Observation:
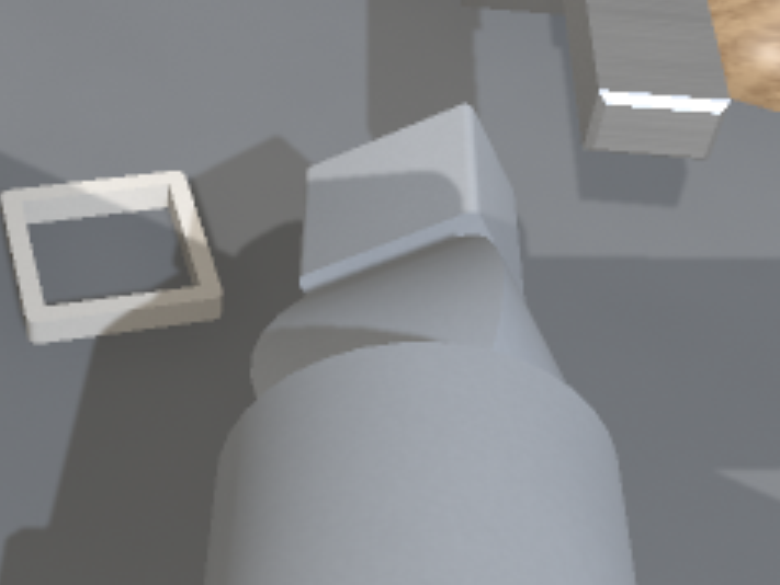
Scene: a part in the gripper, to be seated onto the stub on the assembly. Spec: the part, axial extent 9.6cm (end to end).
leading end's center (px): [410, 182]
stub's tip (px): [656, 131]
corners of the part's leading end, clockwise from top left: [302, 168], [469, 99], [516, 196], [356, 258]
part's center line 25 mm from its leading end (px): [412, 308]
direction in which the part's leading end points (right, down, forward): [0.05, -0.73, 0.69]
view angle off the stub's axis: 39°
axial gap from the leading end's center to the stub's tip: 1.7 mm
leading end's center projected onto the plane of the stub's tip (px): [410, 173]
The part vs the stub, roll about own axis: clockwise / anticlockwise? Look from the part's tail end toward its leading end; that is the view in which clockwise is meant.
anticlockwise
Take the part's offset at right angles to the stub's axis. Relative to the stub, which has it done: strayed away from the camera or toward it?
away
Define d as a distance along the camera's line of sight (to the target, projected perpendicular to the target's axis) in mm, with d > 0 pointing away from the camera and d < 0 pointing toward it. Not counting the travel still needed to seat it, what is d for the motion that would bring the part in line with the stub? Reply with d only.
-1.5
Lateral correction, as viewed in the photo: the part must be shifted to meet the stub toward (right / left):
Right
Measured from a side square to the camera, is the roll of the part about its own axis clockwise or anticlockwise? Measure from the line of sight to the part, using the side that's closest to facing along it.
anticlockwise
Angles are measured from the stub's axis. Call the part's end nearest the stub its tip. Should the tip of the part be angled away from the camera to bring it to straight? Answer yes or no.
no
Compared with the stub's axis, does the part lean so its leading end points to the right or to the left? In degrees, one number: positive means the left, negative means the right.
+1
